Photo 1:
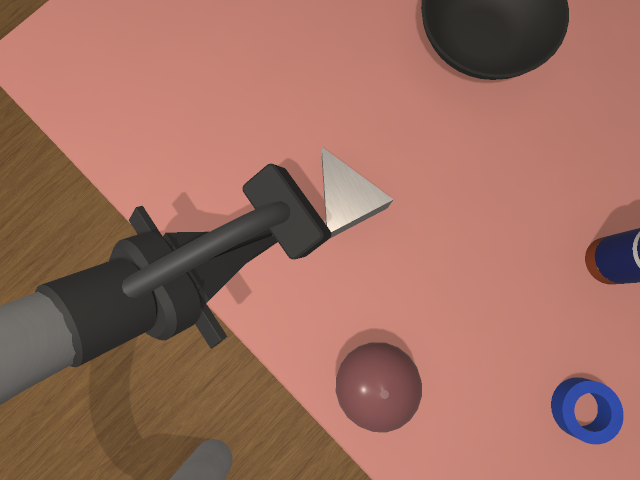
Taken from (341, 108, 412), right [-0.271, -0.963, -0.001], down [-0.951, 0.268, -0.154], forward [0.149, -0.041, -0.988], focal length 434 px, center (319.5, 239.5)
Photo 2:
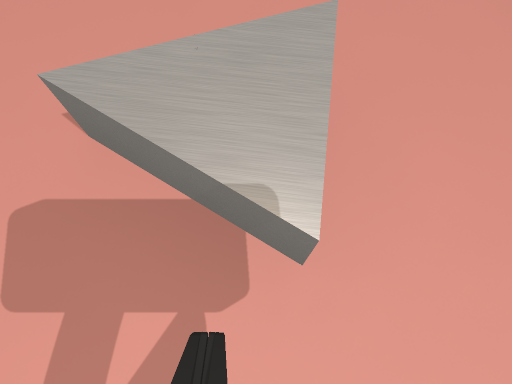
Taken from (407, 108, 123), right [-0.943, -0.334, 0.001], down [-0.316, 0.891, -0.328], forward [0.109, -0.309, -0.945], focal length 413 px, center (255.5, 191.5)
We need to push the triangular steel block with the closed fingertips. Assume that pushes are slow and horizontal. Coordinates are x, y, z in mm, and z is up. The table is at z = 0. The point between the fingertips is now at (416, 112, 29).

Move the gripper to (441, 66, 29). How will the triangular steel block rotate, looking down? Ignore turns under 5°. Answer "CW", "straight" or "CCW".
CW

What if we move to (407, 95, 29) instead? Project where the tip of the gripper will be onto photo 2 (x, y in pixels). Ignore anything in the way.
(273, 278)

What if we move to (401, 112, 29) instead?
(277, 363)
